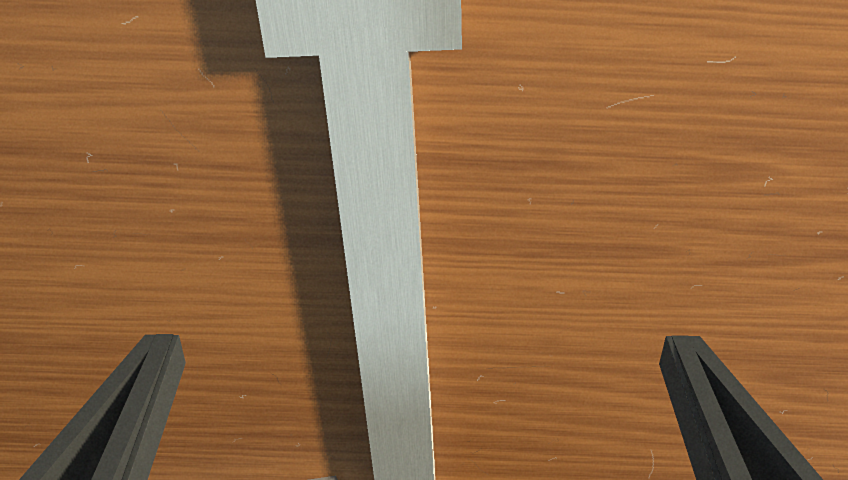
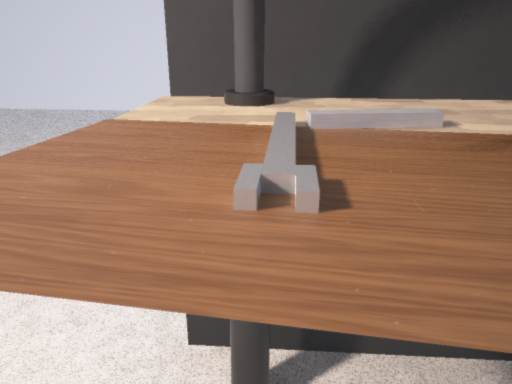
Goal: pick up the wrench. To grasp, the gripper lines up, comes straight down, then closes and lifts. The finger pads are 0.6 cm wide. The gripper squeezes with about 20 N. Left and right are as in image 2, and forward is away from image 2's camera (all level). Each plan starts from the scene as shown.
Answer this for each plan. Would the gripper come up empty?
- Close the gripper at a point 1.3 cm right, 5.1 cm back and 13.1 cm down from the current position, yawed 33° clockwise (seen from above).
Yes
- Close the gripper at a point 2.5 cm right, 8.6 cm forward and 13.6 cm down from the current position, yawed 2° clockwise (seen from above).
No
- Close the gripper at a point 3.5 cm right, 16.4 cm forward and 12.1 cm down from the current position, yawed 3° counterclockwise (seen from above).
Yes
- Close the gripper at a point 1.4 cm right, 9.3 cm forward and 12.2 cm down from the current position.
Yes
